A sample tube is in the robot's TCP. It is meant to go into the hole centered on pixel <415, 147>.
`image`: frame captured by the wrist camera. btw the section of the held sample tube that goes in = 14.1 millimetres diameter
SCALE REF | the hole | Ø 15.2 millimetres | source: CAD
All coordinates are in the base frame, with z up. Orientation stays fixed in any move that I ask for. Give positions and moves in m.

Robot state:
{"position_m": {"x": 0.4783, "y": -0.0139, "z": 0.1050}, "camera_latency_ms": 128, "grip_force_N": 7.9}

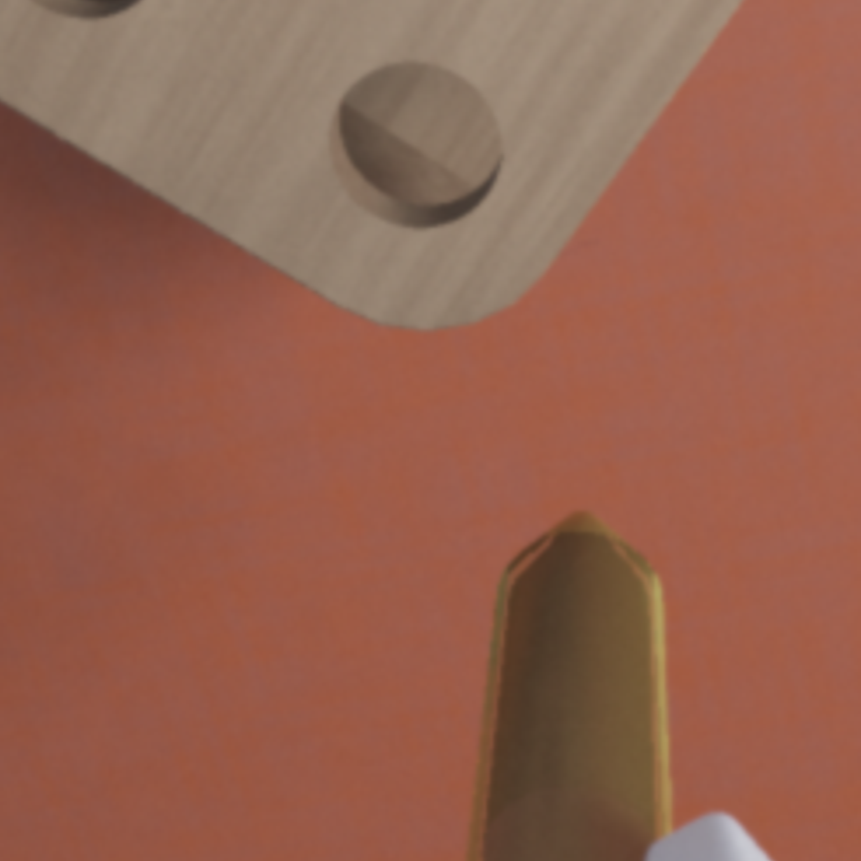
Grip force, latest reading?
7.9 N

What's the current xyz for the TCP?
{"x": 0.4783, "y": -0.0139, "z": 0.1050}

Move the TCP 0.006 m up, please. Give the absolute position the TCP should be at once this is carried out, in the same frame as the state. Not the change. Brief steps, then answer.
Now at {"x": 0.4783, "y": -0.0139, "z": 0.1050}
Move by {"x": 0.0000, "y": 0.0000, "z": 0.0060}
x: 0.4783 + 0.0000 = 0.4783
y: -0.0139 + 0.0000 = -0.0139
z: 0.1050 + 0.0060 = 0.1110
So: {"x": 0.4783, "y": -0.0139, "z": 0.1110}
